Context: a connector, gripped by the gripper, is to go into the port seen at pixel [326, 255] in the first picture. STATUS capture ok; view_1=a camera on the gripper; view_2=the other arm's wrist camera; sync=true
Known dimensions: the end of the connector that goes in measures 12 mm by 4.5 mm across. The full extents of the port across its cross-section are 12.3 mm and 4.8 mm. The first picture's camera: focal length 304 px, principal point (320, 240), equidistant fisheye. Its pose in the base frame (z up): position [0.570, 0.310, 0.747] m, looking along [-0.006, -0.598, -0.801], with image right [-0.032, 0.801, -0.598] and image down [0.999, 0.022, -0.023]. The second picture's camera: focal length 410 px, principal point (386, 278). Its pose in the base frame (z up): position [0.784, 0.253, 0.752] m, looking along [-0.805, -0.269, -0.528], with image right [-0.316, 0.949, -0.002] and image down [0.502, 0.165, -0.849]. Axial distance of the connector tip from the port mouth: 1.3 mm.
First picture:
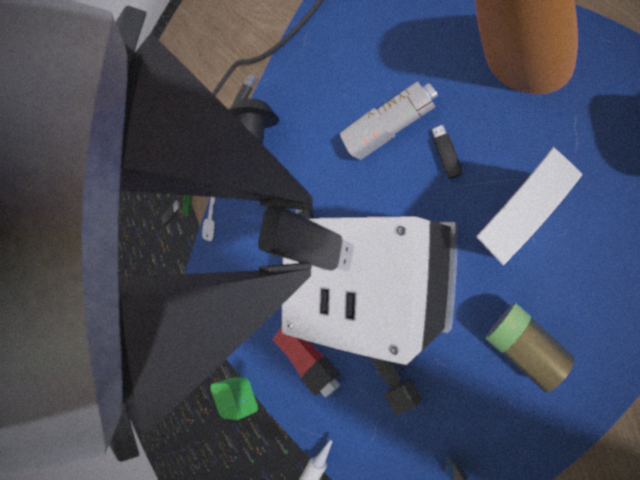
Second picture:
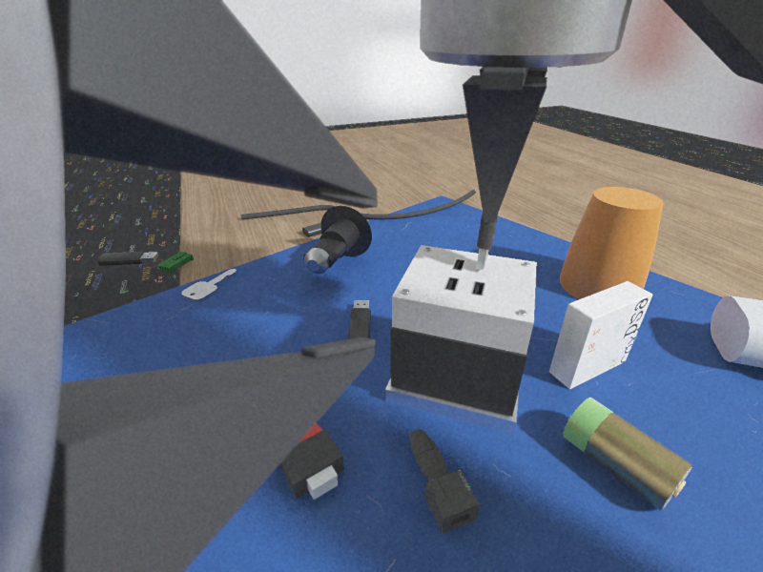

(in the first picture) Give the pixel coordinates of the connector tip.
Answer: (347, 257)
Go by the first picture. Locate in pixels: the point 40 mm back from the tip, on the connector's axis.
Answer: (288, 235)
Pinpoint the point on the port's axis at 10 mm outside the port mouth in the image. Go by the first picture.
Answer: (312, 255)
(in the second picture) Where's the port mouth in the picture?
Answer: (458, 264)
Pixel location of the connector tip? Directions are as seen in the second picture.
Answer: (481, 266)
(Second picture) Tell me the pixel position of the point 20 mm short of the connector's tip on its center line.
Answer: (486, 232)
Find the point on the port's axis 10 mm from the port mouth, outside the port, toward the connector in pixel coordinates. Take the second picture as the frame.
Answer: (460, 249)
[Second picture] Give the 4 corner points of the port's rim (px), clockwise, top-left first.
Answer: (456, 259), (464, 260), (461, 270), (452, 269)
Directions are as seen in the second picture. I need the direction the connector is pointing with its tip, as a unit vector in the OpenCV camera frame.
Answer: [-0.08, 0.93, 0.35]
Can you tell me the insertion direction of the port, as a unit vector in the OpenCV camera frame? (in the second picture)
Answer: [0.00, 0.85, 0.53]
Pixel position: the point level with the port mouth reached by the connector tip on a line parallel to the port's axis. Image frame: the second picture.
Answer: (480, 268)
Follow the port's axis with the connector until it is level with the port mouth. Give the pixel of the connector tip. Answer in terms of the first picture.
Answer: (349, 257)
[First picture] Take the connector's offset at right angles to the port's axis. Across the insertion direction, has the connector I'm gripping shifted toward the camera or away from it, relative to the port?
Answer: It has shifted toward the camera.
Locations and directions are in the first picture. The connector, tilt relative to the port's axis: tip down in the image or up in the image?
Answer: down
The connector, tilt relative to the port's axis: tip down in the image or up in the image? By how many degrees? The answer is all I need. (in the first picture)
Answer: down, 12°
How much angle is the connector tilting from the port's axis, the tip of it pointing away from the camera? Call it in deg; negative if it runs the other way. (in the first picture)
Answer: 2
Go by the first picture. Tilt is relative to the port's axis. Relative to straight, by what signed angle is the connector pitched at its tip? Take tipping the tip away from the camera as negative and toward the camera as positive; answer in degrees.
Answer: -2°
